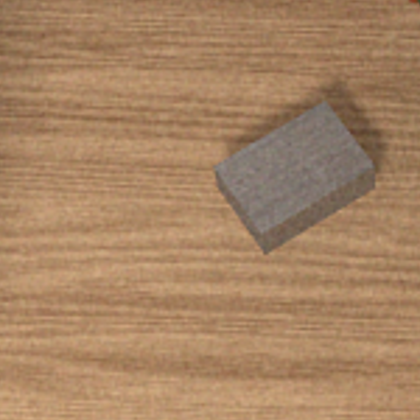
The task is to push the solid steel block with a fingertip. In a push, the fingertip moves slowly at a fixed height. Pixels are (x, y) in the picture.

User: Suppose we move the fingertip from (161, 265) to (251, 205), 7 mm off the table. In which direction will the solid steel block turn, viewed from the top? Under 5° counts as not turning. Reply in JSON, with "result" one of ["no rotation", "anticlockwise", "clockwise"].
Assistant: {"result": "no rotation"}
